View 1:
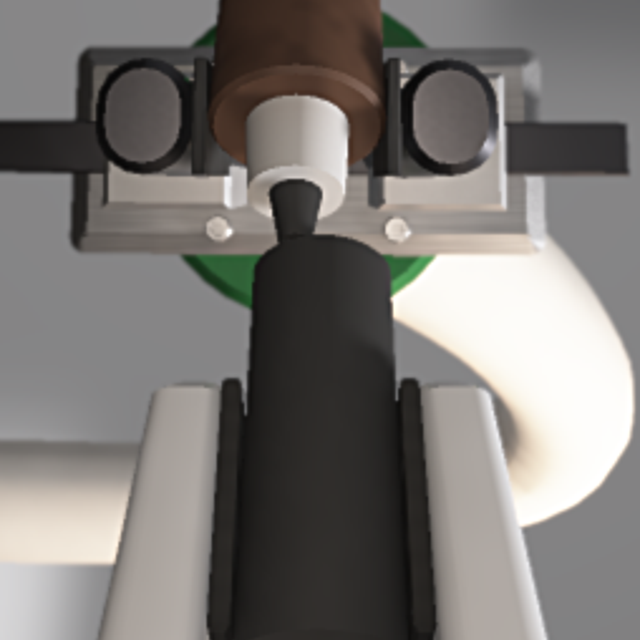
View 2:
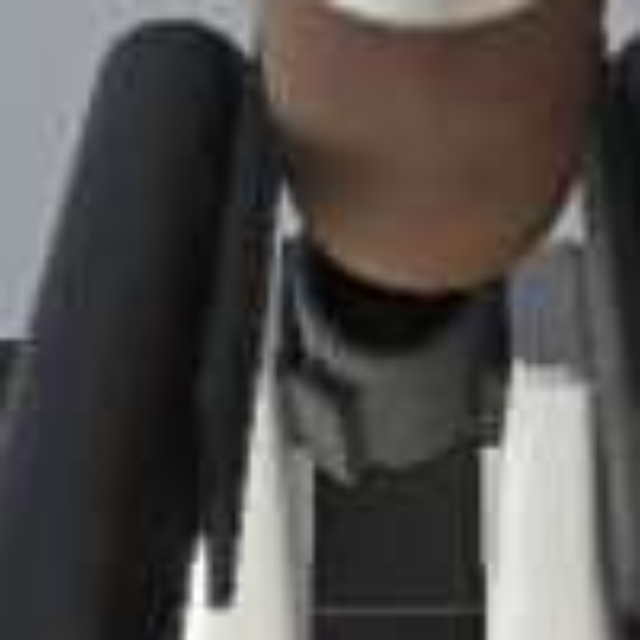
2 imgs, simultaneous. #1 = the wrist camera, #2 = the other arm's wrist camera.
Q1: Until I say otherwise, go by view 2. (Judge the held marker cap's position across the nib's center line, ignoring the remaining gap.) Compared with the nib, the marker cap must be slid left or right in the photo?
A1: Right
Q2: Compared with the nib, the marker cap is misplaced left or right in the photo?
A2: Left
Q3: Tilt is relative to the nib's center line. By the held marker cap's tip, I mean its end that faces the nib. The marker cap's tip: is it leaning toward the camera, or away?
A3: toward
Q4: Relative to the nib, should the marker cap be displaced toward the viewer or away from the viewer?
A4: Away from the viewer
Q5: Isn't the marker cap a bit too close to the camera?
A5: Yes
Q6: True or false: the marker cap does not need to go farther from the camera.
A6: False
